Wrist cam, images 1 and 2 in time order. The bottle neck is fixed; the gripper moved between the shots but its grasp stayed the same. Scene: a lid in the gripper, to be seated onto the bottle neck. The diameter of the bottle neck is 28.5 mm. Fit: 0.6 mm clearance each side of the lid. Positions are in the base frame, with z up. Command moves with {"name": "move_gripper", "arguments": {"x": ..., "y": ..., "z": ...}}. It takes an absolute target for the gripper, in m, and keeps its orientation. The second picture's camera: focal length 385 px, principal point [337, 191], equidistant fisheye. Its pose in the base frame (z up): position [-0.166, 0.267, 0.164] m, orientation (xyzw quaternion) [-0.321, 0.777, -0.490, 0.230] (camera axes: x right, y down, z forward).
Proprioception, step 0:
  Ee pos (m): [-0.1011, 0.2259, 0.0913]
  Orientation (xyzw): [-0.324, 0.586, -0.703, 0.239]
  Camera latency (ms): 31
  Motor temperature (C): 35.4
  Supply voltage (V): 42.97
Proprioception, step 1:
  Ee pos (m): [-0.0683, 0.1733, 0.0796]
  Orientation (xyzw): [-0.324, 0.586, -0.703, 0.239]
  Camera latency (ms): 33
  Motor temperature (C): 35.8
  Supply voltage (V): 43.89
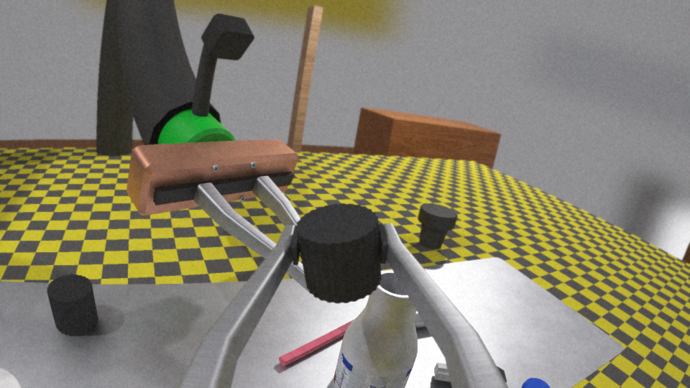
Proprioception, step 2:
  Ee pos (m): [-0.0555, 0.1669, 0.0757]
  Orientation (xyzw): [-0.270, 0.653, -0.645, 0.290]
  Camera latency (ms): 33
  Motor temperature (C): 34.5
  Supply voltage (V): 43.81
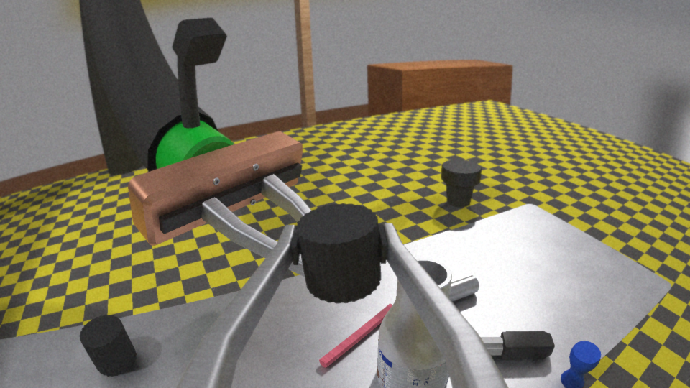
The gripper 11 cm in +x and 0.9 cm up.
{"name": "move_gripper", "arguments": {"x": 0.0545, "y": 0.1669, "z": 0.0847}}

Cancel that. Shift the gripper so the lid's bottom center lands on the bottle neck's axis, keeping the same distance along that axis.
{"name": "move_gripper", "arguments": {"x": -0.0728, "y": 0.1260, "z": 0.0757}}
